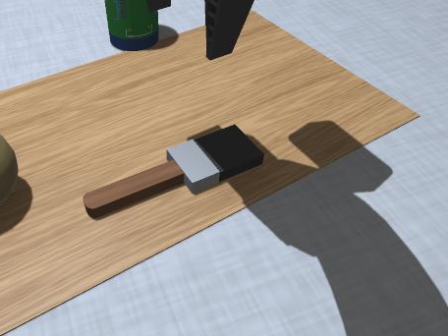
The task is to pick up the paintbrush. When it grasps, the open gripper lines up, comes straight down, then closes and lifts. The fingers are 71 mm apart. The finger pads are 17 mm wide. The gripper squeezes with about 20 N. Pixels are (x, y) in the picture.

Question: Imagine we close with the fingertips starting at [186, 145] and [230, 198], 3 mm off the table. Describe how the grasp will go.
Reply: It's held firmly, and lifts cleanly.
